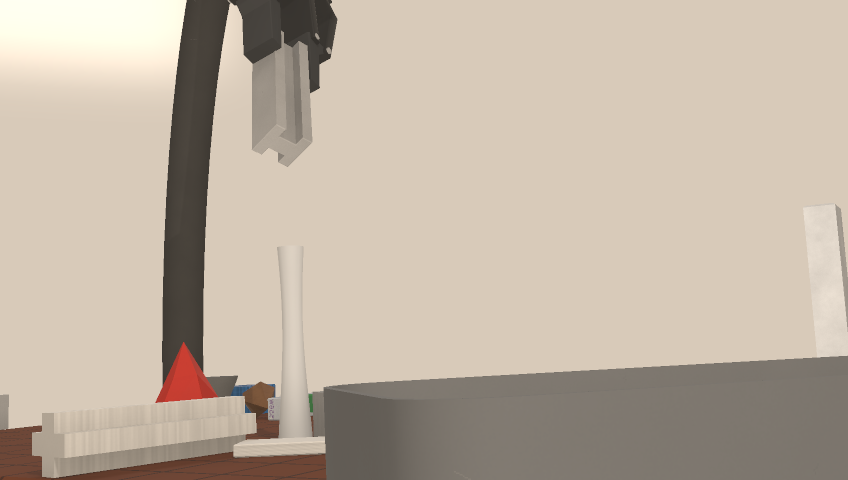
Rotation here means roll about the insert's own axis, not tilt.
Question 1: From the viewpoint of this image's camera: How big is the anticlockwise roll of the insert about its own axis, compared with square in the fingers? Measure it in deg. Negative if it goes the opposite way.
19
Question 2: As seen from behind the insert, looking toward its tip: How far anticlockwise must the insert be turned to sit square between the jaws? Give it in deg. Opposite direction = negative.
19
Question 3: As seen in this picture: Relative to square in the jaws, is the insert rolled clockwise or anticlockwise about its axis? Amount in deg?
Anticlockwise, 19 degrees
